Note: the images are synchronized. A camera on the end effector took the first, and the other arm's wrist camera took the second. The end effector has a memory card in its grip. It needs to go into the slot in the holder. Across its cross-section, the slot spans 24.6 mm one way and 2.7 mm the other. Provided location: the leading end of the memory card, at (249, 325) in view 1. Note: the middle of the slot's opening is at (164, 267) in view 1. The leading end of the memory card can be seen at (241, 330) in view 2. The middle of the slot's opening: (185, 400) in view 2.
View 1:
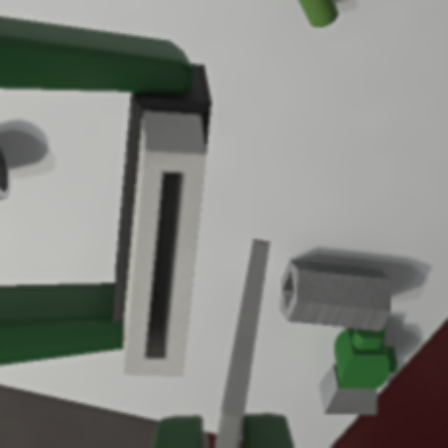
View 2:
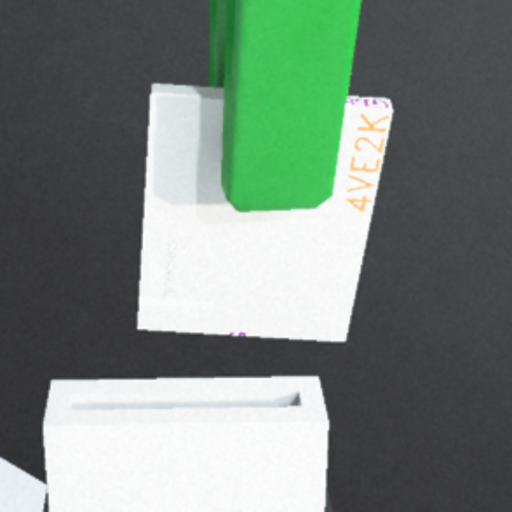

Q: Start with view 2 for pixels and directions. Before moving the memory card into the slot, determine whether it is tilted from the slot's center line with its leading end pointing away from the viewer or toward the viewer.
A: Away
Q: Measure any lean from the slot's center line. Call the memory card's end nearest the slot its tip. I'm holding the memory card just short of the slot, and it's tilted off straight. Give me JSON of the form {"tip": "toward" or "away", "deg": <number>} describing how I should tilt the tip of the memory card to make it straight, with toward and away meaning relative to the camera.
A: {"tip": "toward", "deg": 10.7}
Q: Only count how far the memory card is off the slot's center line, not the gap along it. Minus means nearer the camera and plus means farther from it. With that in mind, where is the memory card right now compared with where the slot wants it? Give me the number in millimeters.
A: +11 mm
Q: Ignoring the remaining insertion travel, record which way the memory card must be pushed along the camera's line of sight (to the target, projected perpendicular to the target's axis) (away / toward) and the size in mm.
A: Toward, 11 mm
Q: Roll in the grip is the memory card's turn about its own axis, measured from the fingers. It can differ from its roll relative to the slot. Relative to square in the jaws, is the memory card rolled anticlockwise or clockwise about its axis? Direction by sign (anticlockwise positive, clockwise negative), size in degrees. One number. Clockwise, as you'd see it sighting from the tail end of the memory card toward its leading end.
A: -7.5
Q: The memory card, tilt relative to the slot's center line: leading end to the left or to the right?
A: Left
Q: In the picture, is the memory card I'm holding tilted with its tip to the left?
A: Yes
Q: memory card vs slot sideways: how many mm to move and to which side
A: 6 mm, left
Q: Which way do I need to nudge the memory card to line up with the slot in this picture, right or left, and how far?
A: Left, 6 mm
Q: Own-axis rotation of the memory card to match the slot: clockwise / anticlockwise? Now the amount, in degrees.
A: Anticlockwise, 1.2 deg
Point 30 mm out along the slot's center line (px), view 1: (171, 417)
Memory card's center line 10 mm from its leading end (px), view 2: (249, 264)
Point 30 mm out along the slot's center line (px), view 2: (181, 140)
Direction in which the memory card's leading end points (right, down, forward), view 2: [-0.06, 0.86, 0.51]
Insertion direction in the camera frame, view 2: [0.01, 0.94, 0.34]
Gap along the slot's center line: 1 mm
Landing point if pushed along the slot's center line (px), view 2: (241, 339)
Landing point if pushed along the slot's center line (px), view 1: (248, 320)
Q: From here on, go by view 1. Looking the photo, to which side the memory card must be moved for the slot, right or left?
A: Left
